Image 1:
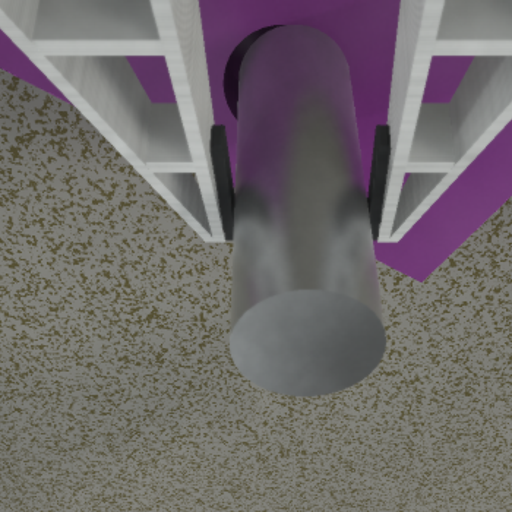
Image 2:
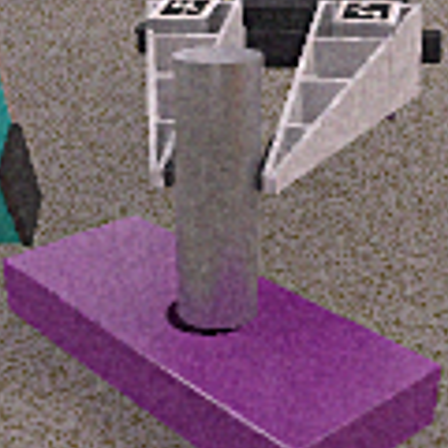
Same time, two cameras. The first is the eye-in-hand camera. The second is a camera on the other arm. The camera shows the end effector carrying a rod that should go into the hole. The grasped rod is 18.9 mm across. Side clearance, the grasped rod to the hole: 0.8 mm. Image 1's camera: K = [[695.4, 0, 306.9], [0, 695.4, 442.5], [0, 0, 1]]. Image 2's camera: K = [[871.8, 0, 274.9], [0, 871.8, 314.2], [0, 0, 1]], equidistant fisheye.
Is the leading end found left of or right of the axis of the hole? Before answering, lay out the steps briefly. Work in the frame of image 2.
Leading end at (217, 309), hole at (208, 313)
Gap along the axis ≈ 0.7 mm
Pushed straight in, it lands at (217, 312)
Its miss has a component of 9.1 px right
Scale that way ≈ 4.25 px/mm
Offset = 9.1 / 4.25 = 2.1 mm
Answer: right
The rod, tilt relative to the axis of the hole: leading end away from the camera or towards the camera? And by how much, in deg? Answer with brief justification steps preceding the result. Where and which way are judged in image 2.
If it were straight, the rod would be seen about 61° from end-on
It's seen about 62° from end-on
Its rear end leans 62 - 61 = 1° away from the camera, so its leading end points towards the camera
Answer: 1° towards
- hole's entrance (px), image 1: (283, 87)
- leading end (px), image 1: (294, 83)
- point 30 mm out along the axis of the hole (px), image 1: (287, 199)
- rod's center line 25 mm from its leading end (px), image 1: (299, 172)
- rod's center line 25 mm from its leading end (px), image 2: (217, 210)
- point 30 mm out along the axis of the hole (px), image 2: (206, 193)
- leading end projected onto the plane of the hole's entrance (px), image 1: (294, 81)
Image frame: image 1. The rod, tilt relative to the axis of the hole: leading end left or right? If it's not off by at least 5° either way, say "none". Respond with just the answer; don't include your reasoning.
none
